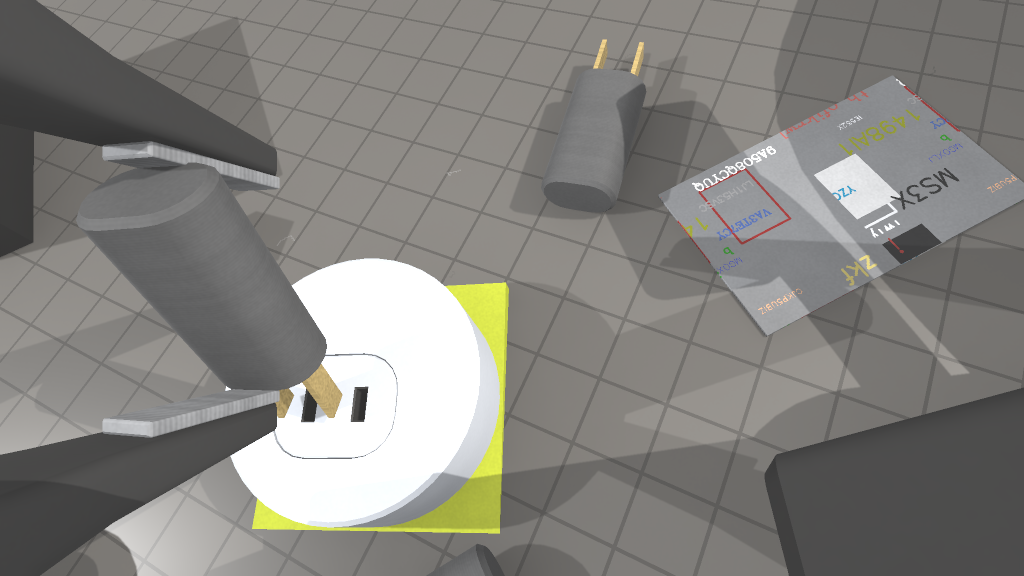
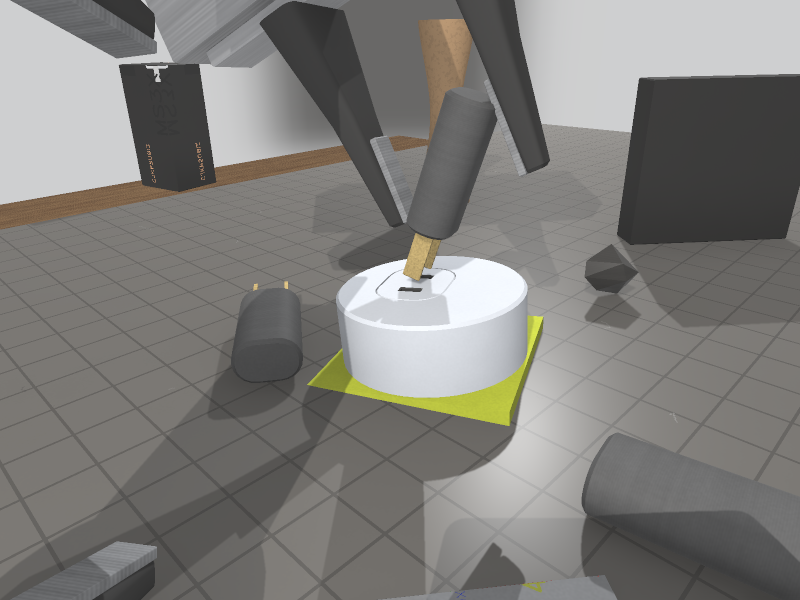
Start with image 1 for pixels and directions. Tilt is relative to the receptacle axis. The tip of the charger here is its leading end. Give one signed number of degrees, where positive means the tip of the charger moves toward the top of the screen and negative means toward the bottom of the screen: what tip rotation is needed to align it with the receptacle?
20
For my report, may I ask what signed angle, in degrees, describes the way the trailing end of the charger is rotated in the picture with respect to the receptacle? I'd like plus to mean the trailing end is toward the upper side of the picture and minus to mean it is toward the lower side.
+20°
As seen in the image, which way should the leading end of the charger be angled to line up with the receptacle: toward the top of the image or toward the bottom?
top
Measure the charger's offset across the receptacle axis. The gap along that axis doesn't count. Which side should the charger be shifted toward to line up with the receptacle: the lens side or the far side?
the lens side
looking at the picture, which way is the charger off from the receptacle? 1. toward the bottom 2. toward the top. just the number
1
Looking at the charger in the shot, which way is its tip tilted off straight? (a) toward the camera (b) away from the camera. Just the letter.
a
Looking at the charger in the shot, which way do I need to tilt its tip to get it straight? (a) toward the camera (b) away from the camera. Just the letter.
b
